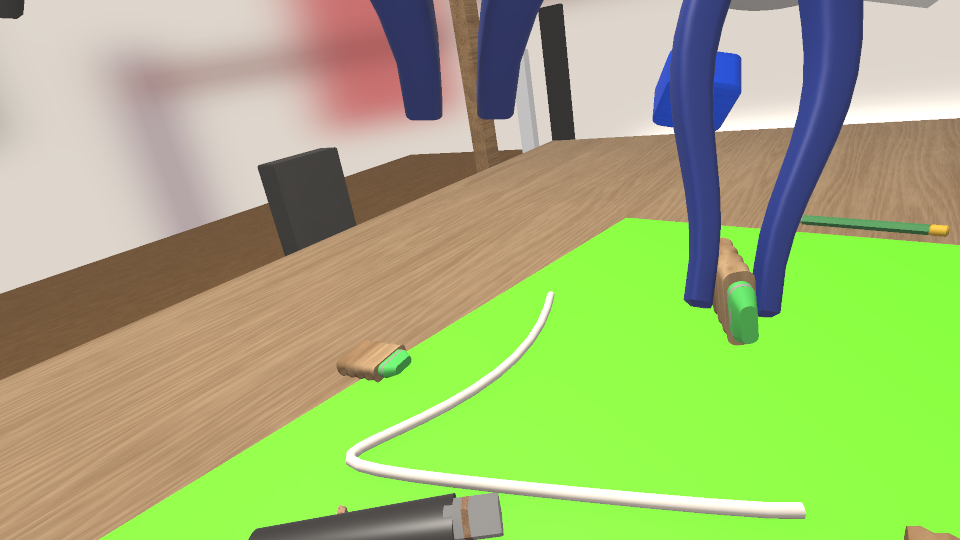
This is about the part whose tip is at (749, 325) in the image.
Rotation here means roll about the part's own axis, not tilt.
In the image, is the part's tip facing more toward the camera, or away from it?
toward
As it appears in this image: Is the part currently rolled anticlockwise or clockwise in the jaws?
anticlockwise
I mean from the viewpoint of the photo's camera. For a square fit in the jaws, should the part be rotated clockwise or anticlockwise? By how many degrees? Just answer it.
21.5 degrees clockwise
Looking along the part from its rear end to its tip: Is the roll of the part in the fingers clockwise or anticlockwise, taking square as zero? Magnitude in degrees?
21.5 degrees clockwise
